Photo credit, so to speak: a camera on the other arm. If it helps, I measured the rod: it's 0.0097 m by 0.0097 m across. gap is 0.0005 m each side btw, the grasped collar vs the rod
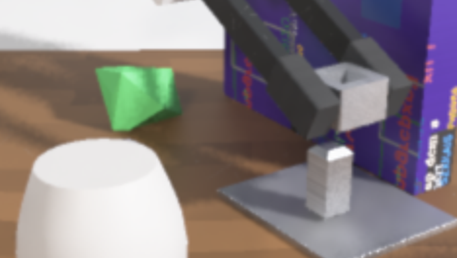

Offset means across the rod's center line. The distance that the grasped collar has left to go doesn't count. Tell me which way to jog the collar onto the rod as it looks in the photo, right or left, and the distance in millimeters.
Left, 3 millimeters

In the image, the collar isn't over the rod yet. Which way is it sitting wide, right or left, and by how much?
Right, 3 mm

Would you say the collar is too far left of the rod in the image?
No

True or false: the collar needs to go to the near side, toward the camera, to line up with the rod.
True

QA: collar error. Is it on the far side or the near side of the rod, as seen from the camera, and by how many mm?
Far side, 4 mm
